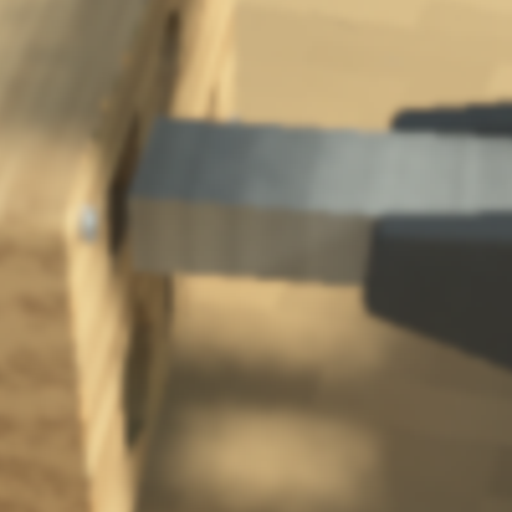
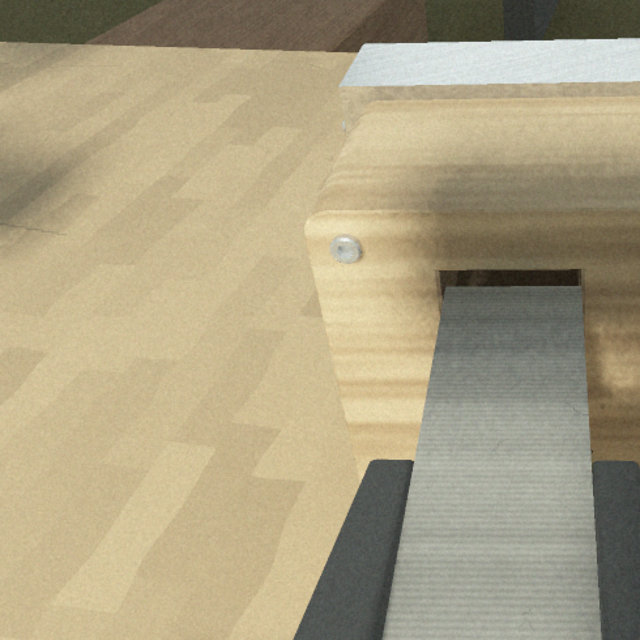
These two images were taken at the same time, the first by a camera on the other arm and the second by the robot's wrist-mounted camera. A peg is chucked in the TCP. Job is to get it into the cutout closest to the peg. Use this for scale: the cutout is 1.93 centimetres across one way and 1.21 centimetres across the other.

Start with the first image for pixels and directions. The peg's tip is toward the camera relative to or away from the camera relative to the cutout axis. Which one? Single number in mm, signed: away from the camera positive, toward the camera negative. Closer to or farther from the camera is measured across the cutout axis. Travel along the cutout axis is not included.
0.4

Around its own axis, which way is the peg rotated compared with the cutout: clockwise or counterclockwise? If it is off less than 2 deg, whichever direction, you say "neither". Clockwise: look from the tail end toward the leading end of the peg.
neither

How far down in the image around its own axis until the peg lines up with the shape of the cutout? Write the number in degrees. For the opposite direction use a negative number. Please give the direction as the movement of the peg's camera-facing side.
0

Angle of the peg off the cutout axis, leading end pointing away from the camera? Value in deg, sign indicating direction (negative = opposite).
0

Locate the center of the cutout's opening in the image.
(124, 193)

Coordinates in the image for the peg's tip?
(144, 192)

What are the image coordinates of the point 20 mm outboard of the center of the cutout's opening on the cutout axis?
(286, 205)

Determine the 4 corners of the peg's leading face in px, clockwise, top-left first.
(155, 115), (158, 187), (132, 271), (128, 196)

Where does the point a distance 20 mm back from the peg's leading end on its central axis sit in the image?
(306, 203)

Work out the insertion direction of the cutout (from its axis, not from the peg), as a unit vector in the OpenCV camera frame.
[-0.99, -0.08, 0.11]

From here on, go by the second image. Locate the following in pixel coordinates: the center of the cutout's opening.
(511, 307)

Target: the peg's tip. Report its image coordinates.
(514, 317)

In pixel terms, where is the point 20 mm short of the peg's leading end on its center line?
(508, 428)

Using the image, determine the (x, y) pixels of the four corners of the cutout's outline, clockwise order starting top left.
(438, 272), (581, 271), (580, 340), (446, 340)

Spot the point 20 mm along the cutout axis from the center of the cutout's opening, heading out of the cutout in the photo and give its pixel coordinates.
(503, 412)

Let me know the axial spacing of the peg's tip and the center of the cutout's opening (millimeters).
2.4 mm

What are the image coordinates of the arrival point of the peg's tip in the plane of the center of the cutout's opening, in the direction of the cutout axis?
(515, 306)

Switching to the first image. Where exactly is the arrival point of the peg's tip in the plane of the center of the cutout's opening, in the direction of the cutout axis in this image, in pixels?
(125, 190)

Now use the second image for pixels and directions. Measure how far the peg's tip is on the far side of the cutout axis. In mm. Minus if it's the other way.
-0.1
